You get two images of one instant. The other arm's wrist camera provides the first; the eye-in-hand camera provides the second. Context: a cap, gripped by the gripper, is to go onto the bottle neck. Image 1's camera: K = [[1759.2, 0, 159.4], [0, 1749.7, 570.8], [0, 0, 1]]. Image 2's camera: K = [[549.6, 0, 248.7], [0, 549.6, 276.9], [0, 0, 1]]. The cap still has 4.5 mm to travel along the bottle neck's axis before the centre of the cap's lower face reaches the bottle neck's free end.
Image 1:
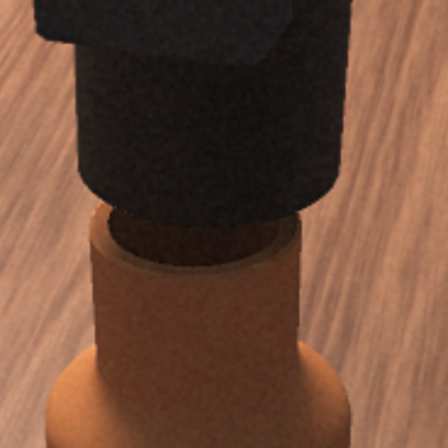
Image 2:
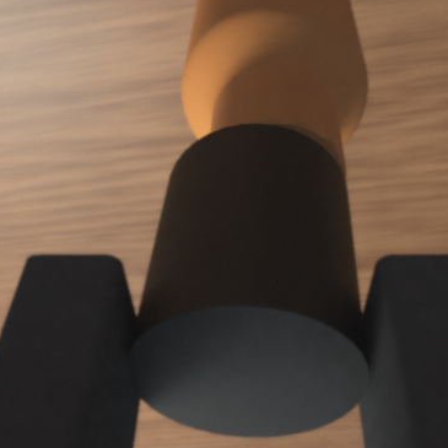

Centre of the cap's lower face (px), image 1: (208, 165)
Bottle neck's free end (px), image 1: (195, 220)
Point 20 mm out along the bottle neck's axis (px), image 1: (192, 11)
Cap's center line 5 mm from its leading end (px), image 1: (209, 114)
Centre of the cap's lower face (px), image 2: (257, 200)
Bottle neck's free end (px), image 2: (275, 182)
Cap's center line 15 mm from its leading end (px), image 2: (252, 285)
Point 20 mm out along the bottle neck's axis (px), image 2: (277, 293)
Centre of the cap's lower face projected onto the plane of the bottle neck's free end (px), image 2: (257, 179)
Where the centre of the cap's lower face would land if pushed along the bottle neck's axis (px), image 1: (208, 208)
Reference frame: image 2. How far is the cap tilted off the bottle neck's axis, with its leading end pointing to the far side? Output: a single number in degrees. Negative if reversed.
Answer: 1
